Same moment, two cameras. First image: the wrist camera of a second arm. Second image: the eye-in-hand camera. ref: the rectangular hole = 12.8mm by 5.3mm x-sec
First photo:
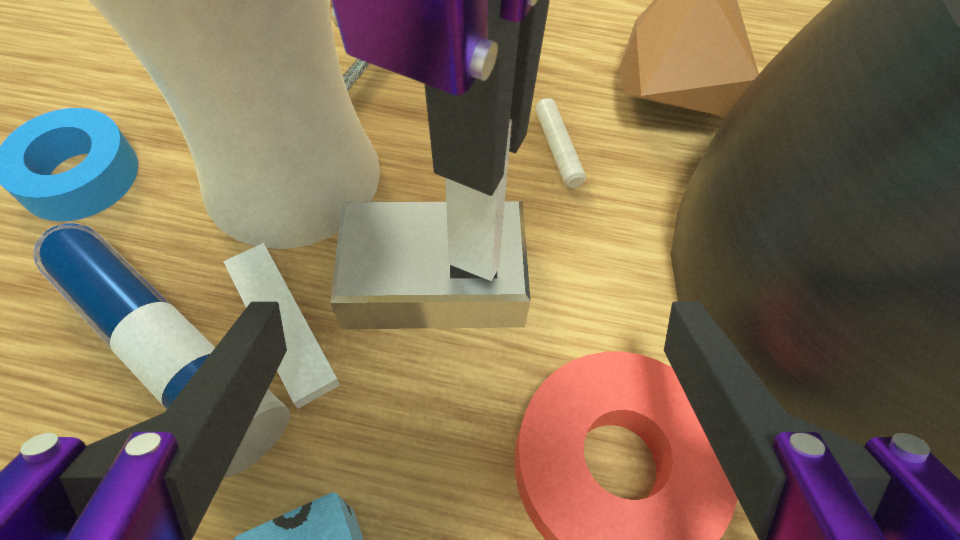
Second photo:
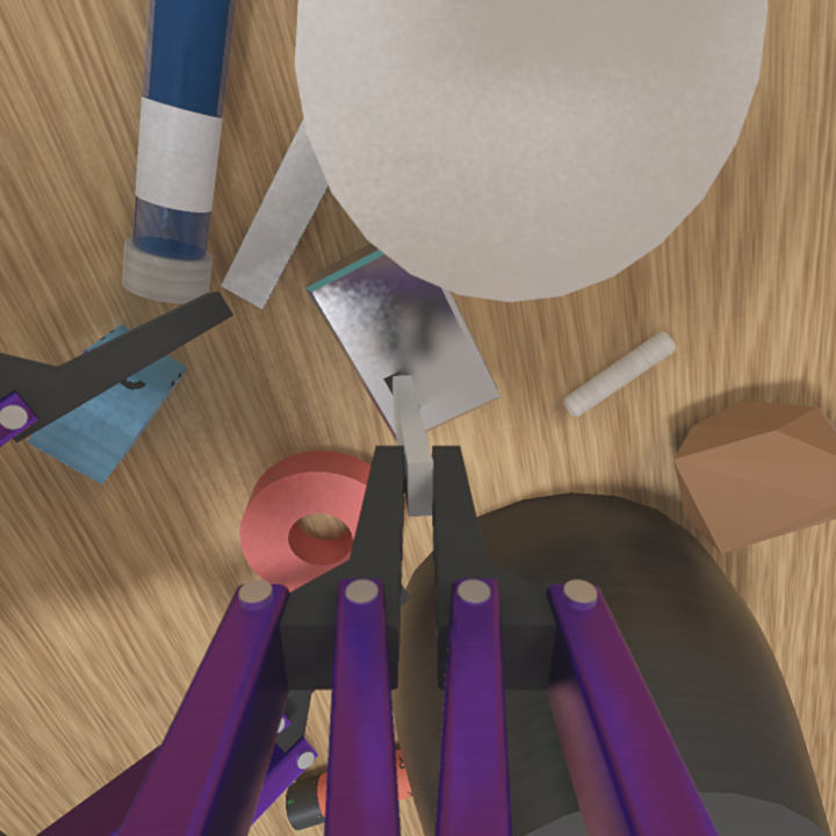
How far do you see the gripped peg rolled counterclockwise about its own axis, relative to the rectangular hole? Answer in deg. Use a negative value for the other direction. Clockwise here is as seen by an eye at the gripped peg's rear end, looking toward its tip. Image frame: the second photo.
-27
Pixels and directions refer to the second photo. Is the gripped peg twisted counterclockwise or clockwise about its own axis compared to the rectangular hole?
clockwise
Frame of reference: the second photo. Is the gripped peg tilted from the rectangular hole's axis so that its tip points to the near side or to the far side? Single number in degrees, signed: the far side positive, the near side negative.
2
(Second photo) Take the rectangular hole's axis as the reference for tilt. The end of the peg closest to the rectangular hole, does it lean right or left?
It leans left.
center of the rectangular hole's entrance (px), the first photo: [473, 269]
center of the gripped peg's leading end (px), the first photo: [473, 265]
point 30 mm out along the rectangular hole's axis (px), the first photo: [476, 202]
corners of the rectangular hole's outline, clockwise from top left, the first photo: [449, 261], [496, 261], [497, 278], [449, 278]
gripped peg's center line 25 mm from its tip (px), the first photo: [475, 203]
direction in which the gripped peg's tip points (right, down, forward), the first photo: [-0.01, 0.56, 0.83]
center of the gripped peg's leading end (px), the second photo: [402, 396]
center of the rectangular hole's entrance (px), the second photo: [402, 393]
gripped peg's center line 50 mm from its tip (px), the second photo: [420, 488]
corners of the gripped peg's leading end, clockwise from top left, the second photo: [392, 376], [411, 375], [411, 417], [393, 417]
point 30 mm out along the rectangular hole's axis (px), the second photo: [403, 444]
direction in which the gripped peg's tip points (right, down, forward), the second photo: [-0.10, -0.41, 0.91]
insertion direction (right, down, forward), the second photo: [-0.04, -0.44, 0.90]
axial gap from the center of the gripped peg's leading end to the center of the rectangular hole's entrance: 2.3 mm
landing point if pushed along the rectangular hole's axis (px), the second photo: [402, 393]
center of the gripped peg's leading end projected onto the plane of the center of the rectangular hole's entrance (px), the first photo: [473, 269]
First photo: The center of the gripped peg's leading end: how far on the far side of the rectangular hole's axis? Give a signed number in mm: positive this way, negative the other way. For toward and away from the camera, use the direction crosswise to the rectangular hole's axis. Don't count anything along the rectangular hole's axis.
0.0
